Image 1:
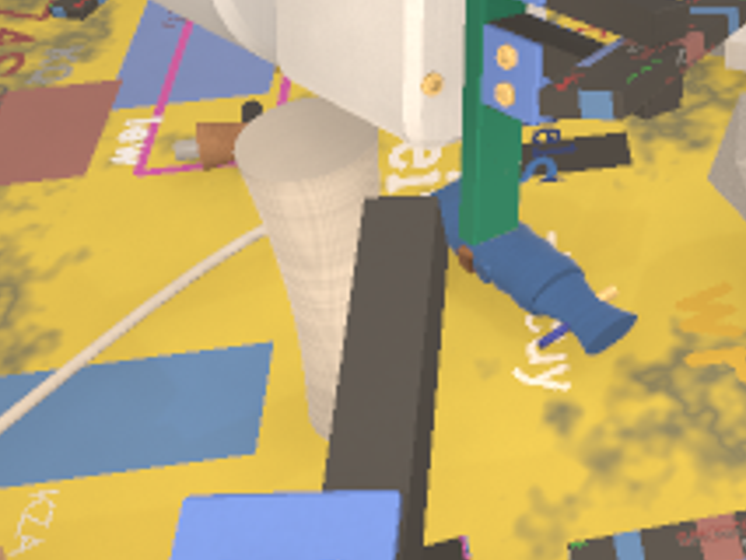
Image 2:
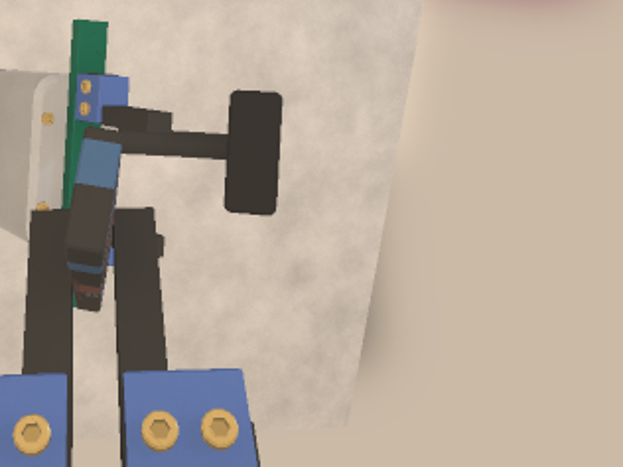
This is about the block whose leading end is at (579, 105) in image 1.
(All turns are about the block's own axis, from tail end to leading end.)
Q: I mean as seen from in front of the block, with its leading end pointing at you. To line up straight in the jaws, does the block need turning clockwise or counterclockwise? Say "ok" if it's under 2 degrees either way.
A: clockwise
